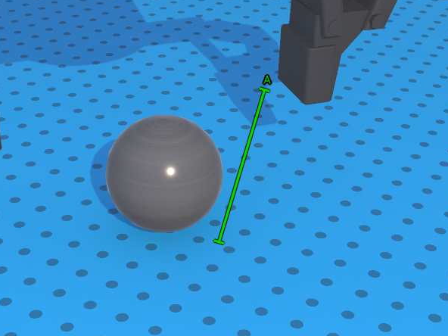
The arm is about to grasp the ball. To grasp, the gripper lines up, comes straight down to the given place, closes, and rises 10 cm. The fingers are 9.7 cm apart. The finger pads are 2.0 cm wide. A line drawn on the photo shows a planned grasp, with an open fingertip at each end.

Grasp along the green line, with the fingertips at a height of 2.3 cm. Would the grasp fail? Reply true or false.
true
